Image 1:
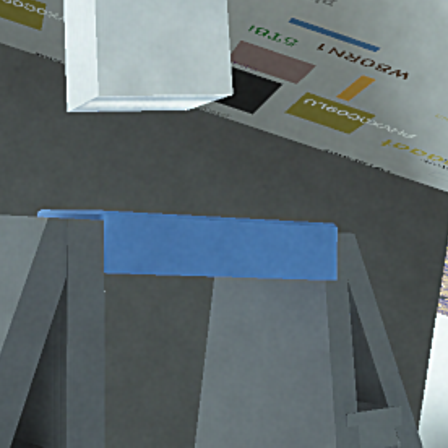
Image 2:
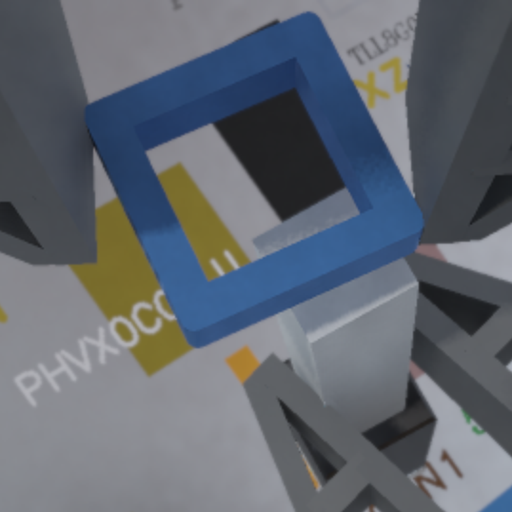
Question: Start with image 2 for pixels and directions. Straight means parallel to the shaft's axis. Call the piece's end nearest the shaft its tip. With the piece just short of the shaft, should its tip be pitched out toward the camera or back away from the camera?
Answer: Back away from the camera

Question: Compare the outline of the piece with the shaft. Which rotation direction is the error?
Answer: Clockwise

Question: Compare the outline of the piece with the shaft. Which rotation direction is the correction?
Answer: Counterclockwise

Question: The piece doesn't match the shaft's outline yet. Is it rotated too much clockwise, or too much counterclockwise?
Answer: It's rotated too much clockwise.

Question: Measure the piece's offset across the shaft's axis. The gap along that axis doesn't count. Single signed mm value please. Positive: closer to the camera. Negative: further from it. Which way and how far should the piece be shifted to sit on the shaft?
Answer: 4

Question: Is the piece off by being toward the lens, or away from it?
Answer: Away from the lens, 4 mm.

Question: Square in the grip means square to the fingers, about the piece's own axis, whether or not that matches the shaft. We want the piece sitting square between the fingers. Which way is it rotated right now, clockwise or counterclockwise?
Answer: Right now it's rotated counterclockwise, by 22°.

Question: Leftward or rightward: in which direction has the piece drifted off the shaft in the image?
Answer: Leftward

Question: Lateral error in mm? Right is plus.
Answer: -6 mm

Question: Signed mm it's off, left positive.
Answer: 6 mm

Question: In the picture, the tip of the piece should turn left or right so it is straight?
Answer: right
